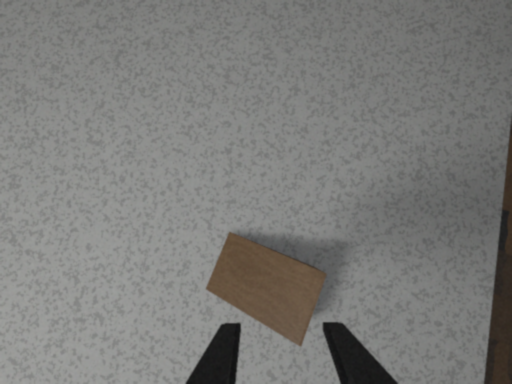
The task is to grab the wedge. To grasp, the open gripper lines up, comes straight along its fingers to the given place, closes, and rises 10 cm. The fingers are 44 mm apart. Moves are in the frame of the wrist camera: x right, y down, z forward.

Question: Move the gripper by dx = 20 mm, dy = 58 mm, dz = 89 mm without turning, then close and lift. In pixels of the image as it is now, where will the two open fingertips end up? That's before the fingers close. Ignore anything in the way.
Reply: (269, 340) and (320, 340)

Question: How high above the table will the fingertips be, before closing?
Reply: 19 mm

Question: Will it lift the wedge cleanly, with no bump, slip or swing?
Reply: No.
